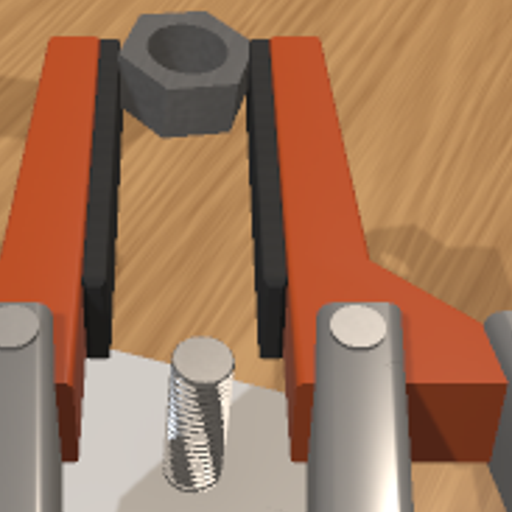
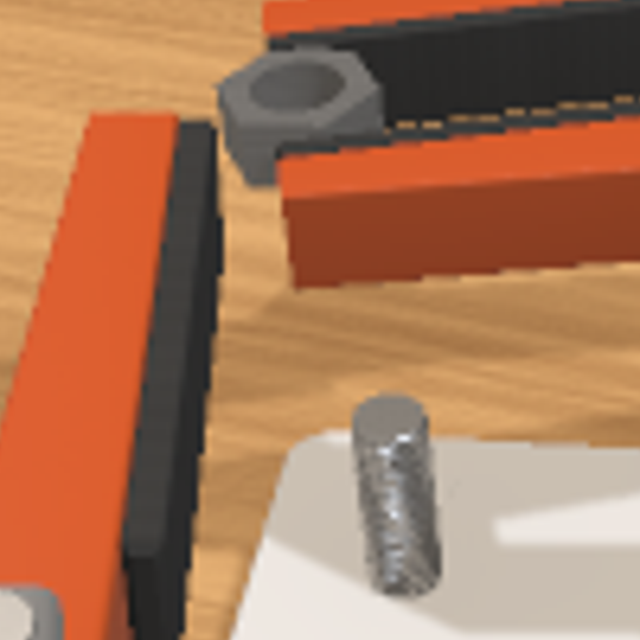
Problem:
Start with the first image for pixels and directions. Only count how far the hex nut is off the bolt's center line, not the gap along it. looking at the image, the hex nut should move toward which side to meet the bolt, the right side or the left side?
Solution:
the right side

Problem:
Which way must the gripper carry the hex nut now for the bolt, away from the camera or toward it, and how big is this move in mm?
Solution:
Toward the camera, 5 mm.

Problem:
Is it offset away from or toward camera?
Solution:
Away
